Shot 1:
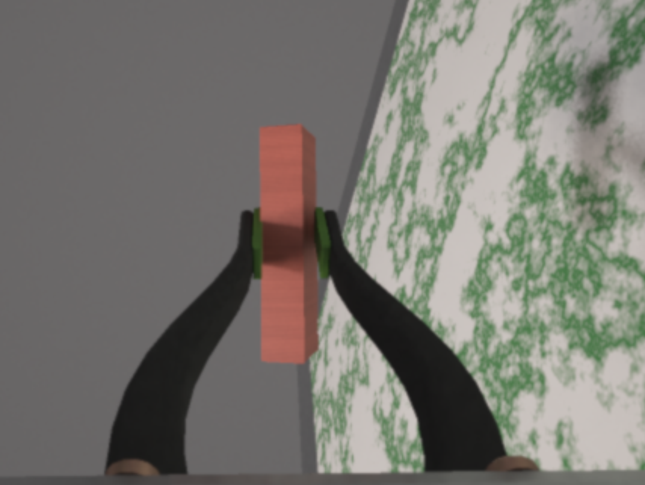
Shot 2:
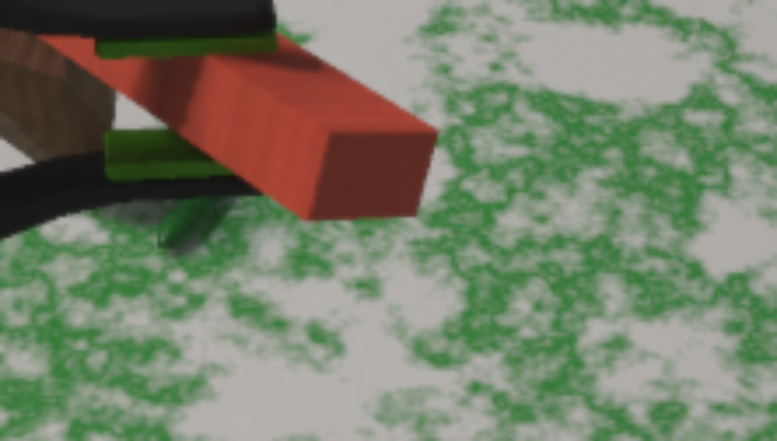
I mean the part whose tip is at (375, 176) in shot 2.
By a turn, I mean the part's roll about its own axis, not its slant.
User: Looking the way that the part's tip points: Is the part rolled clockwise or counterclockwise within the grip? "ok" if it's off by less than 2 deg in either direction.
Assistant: Counterclockwise
